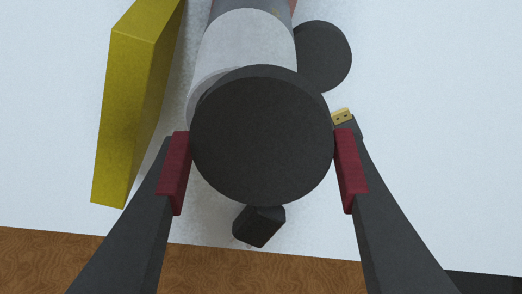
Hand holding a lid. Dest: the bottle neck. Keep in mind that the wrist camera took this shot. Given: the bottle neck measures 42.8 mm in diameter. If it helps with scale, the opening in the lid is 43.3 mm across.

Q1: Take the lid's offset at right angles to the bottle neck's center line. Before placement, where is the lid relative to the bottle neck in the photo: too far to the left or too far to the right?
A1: It's too far to the right.
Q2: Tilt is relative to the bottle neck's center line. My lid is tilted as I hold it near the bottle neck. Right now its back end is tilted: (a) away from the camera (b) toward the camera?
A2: b
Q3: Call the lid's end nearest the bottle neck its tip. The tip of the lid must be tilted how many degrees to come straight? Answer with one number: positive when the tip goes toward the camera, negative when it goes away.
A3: +8°
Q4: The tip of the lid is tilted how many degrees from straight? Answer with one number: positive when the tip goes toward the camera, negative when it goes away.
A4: -8°
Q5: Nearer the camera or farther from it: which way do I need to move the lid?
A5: Farther from it.
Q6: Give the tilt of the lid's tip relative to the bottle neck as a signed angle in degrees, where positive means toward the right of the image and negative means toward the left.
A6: +5°
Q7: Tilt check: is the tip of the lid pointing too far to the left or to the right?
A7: right
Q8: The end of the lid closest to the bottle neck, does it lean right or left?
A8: It leans right.
